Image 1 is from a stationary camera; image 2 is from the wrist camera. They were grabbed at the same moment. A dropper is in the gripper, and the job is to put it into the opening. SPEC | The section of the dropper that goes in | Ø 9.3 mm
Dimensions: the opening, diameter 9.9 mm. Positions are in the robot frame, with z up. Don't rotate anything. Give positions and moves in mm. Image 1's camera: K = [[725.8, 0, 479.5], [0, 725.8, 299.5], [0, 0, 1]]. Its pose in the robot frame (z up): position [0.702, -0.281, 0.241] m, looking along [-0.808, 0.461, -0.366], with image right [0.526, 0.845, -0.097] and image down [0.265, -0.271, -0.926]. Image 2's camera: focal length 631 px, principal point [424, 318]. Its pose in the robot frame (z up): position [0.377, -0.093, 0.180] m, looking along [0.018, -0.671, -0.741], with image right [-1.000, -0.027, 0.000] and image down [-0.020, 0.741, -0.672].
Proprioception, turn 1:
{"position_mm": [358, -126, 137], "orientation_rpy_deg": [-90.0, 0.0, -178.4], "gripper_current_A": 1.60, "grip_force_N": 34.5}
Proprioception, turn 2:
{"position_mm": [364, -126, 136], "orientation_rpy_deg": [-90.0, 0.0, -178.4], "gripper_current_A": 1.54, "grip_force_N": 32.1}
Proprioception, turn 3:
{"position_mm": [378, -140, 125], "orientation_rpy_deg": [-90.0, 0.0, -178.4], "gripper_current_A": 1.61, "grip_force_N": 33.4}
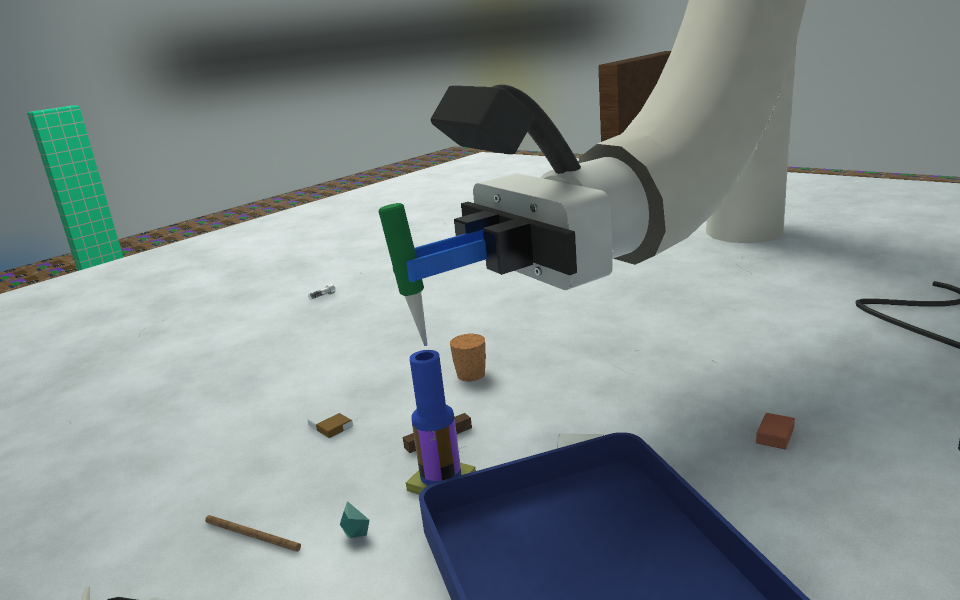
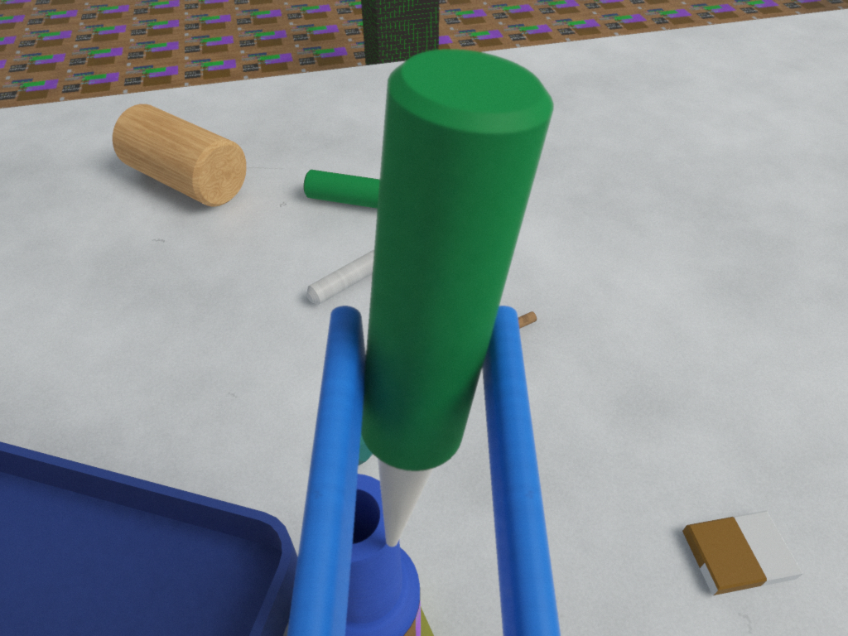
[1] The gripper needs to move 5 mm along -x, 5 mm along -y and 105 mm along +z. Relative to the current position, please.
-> [-5, -5, 105]
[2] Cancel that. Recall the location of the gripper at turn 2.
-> [364, -126, 136]
